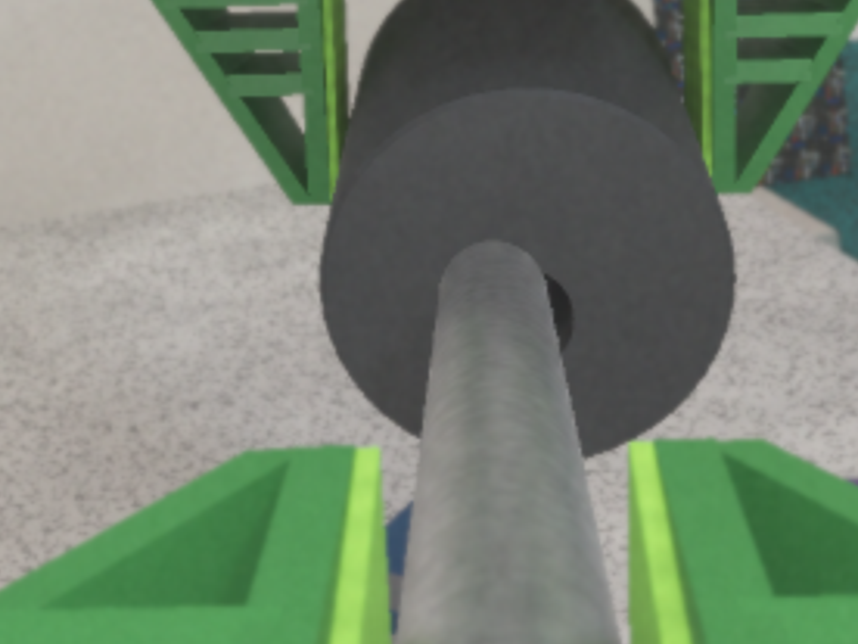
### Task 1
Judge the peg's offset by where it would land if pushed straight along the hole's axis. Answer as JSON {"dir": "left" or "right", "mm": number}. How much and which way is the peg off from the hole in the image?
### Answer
{"dir": "left", "mm": 1.6}
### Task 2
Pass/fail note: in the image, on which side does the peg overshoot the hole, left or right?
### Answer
Left
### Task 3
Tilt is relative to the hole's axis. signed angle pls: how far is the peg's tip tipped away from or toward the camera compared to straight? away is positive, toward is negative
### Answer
+15°
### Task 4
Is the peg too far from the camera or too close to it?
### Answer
Too close to the camera, by 6.5 mm.
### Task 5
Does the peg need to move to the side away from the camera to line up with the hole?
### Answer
Yes
